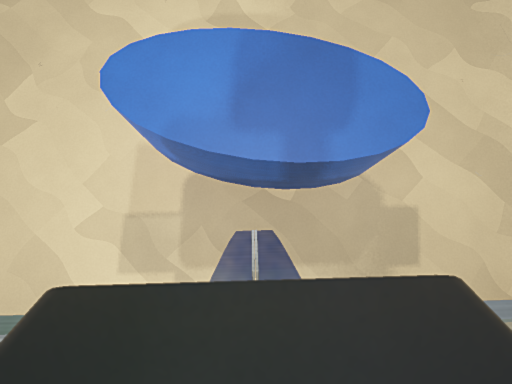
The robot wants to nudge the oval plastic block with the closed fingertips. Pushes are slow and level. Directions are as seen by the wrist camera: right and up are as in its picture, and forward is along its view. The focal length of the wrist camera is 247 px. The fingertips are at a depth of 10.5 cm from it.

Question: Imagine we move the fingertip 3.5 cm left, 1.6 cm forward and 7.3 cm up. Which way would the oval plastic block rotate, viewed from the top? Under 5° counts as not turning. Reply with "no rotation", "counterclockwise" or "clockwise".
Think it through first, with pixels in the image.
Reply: The push goes from [254, 235] to [184, 82].
In the image, it goes mostly up.
The center of mass is at [260, 118]. Projected to the push's height, it's at [260, 124].
The push's line passes left of the center of mass.
Pushing up, left of the center of mass, turns it clockwise.
Answer: clockwise

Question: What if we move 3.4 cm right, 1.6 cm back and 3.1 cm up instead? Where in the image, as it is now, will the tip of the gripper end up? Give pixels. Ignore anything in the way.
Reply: [347, 157]

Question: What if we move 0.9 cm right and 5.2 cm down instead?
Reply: [274, 358]
